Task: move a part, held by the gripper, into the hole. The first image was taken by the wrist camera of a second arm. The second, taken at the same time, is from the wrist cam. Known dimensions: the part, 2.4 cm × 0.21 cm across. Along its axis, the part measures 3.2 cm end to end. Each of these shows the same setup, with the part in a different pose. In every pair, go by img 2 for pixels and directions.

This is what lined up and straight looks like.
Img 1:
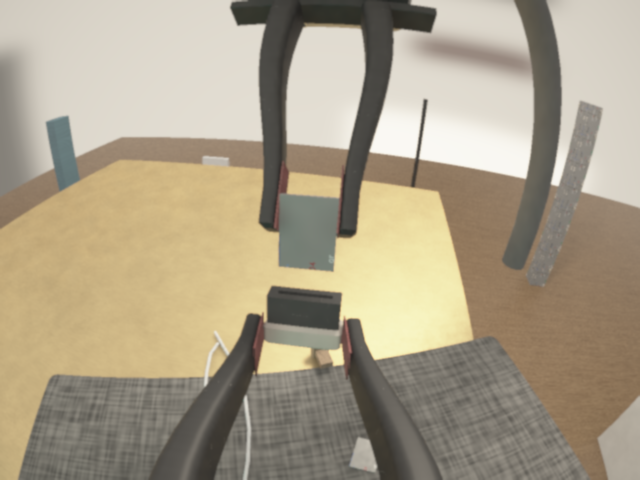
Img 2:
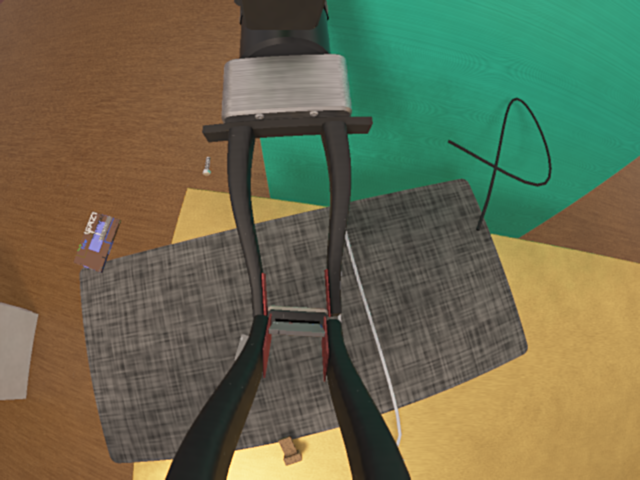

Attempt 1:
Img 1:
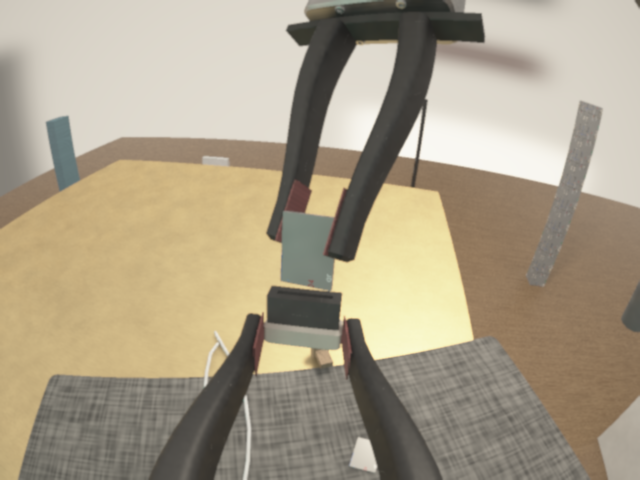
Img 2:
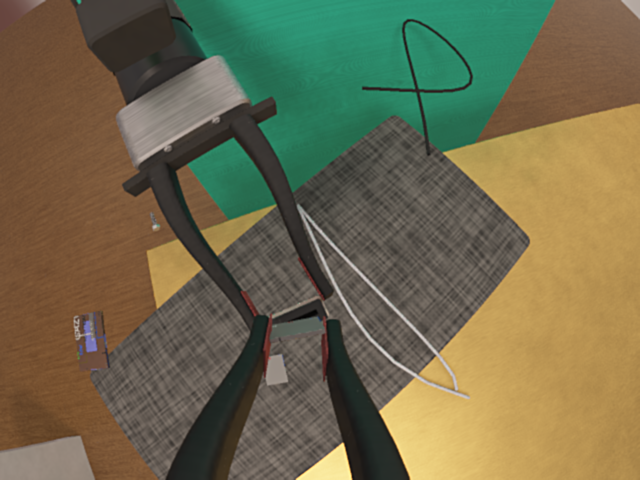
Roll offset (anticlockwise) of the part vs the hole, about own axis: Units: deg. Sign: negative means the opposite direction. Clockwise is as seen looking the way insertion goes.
-14

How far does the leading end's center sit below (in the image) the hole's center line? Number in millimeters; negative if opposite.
+0.5

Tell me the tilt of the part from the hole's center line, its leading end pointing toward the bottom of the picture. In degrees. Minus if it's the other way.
-5
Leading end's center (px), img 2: (295, 322)

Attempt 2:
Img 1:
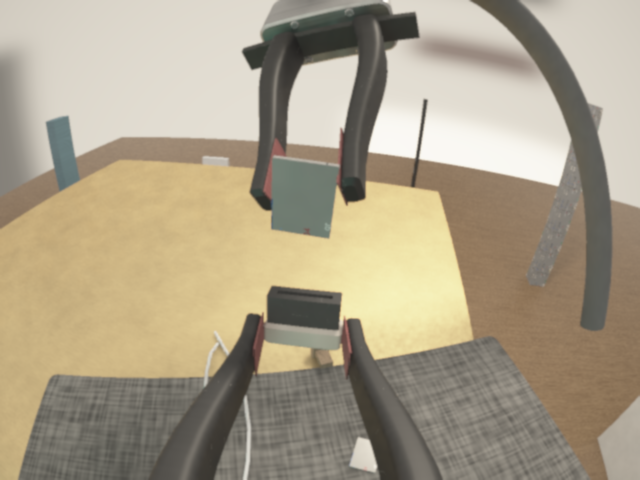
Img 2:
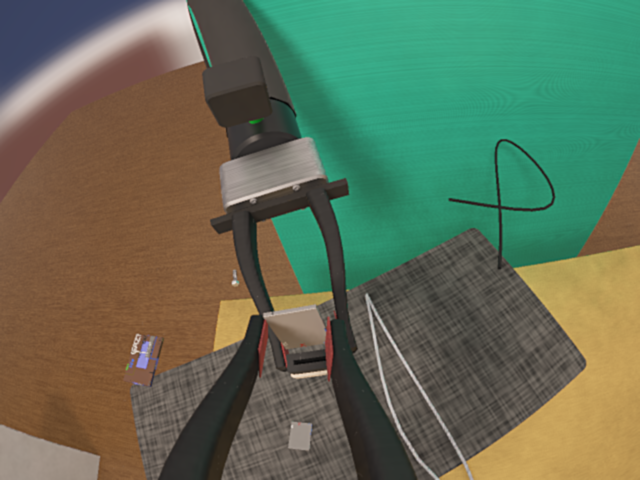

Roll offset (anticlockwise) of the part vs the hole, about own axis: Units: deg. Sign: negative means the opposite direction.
-1

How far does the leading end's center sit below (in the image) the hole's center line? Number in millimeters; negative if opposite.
-3.9

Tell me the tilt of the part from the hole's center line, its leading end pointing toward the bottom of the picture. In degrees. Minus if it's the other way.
+17
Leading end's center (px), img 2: (308, 344)

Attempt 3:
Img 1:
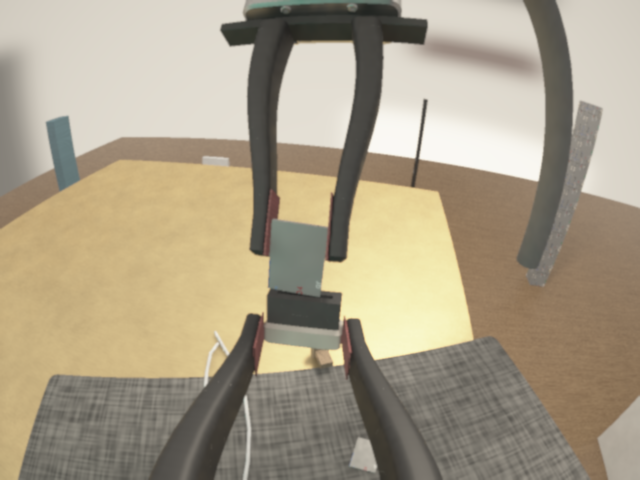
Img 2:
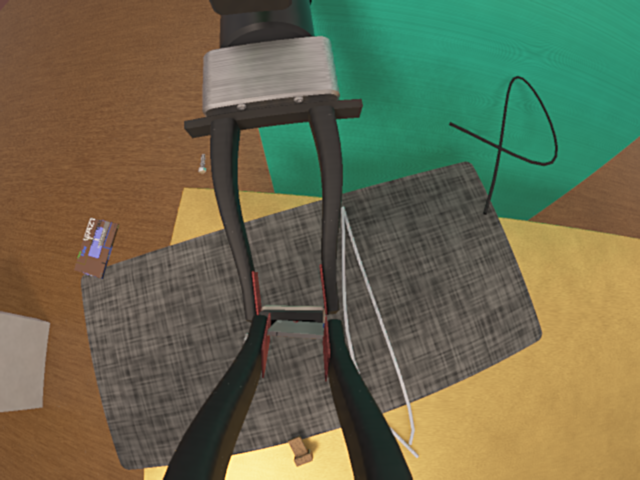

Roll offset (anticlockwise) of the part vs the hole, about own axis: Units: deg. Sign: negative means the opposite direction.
-3

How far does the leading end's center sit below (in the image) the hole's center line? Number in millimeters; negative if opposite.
+0.2

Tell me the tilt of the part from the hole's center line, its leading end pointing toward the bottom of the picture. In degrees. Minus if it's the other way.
-2
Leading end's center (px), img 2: (301, 323)

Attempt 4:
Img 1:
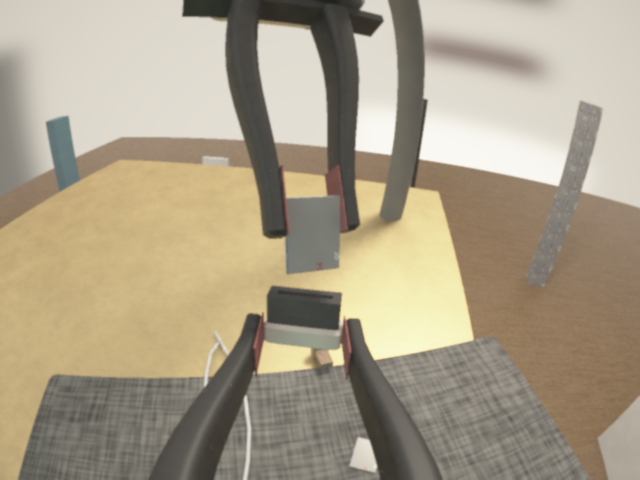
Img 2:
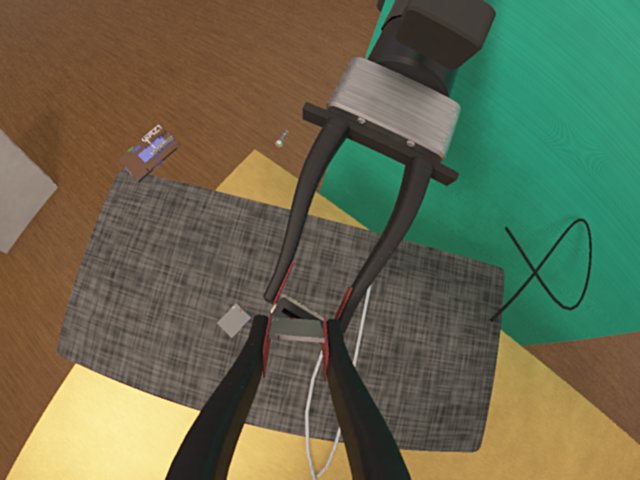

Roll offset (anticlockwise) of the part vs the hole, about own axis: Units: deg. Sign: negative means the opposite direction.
+27

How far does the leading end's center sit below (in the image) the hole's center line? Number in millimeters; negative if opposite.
-1.6

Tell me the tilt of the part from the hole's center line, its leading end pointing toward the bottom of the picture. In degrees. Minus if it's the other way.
-8
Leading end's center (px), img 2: (297, 320)
